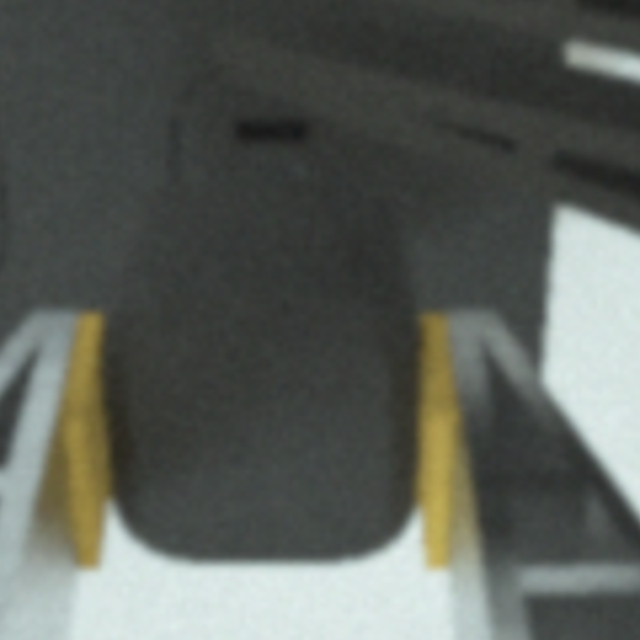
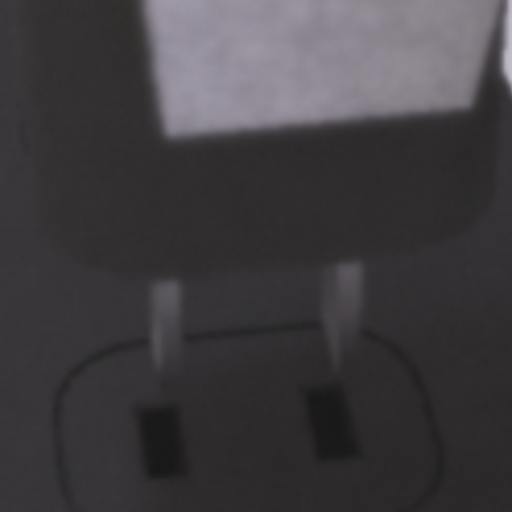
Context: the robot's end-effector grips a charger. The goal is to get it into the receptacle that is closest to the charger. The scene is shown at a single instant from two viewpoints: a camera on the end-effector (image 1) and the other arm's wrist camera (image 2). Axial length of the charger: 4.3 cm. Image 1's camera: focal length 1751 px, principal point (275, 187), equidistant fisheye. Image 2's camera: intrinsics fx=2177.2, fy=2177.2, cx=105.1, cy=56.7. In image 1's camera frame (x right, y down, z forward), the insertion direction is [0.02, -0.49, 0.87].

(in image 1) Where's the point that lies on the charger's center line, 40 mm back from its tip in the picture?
(263, 433)

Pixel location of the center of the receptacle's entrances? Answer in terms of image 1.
(272, 183)

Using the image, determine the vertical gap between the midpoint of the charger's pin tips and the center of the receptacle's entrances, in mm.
7.1 mm

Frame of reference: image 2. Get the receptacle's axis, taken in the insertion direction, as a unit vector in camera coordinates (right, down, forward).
[0.05, 0.83, 0.55]

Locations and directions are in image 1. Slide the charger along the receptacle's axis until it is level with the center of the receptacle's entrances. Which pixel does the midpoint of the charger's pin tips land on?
(272, 177)

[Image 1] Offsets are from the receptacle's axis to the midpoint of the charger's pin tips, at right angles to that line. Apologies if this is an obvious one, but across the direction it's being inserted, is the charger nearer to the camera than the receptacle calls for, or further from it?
nearer

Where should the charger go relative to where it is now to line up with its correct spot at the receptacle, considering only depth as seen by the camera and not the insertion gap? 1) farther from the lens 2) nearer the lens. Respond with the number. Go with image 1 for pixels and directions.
1

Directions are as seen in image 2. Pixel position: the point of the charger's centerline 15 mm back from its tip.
(251, 192)

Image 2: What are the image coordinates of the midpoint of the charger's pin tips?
(254, 357)

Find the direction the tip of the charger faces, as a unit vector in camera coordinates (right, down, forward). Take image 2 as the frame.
[0.05, 0.83, 0.55]

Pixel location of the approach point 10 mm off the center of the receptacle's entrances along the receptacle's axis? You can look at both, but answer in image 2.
(243, 327)

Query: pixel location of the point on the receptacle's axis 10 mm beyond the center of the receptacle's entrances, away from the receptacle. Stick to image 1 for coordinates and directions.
(270, 228)

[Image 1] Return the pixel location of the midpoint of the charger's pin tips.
(271, 208)

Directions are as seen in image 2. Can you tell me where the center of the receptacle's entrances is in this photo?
(245, 430)

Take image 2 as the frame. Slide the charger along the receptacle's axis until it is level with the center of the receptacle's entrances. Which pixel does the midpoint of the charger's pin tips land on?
(255, 429)
